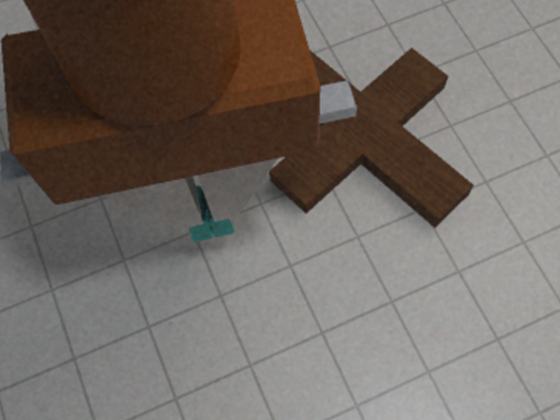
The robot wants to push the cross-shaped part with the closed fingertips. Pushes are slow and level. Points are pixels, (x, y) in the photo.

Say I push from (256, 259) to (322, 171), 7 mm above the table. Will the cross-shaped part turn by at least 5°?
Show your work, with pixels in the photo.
In the photo, it goes mostly up.
The center of mass is at (360, 127).
The push's line passes through the center of mass.
Pushing up, through the center of mass, slides it with almost no turn.
Answer: No.
